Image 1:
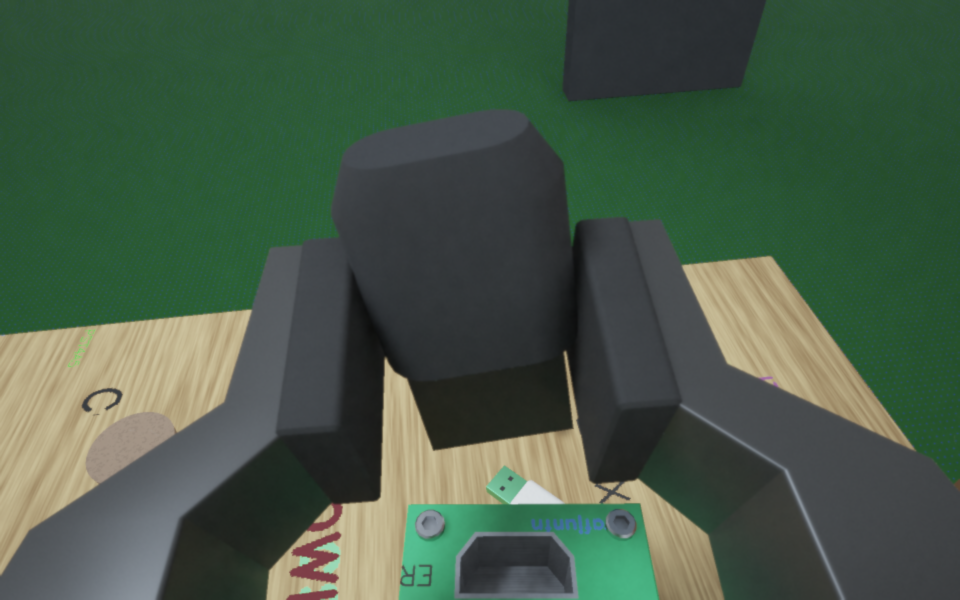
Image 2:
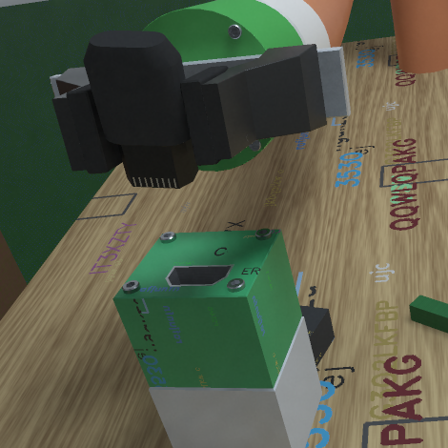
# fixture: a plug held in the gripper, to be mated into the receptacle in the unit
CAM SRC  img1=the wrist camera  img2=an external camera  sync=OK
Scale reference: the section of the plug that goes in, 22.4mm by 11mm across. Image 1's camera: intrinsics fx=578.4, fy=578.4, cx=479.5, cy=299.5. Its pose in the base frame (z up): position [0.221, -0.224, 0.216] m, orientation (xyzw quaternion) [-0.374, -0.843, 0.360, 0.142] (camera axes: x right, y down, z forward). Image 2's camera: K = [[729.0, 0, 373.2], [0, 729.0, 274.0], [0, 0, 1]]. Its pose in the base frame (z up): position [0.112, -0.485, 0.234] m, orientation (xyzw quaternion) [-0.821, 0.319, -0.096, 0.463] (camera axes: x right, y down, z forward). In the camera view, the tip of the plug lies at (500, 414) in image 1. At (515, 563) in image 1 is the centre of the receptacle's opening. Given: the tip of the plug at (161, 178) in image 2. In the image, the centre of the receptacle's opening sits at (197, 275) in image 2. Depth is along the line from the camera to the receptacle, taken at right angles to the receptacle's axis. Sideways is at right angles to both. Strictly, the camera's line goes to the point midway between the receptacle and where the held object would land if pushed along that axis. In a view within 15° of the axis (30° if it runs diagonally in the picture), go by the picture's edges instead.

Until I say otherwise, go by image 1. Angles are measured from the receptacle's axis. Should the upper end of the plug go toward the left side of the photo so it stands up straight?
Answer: No

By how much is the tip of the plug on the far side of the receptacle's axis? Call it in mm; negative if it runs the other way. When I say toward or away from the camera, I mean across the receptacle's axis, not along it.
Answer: 7

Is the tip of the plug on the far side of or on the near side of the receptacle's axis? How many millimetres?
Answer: 7 mm to the far side

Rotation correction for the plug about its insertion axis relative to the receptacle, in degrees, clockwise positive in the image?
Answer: +4

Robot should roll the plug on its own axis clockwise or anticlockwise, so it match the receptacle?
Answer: clockwise

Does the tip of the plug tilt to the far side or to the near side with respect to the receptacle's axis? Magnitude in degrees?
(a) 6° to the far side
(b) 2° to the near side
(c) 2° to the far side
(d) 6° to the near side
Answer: d

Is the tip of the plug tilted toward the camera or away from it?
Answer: toward
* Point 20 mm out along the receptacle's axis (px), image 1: (516, 521)
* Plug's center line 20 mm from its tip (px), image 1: (478, 323)
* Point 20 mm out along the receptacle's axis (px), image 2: (182, 229)
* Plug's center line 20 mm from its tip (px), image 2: (148, 125)
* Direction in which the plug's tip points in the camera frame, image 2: [0.01, 0.75, 0.66]
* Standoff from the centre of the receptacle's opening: 44 mm
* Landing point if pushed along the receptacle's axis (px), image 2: (197, 286)
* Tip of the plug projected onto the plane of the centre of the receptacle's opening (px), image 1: (501, 530)
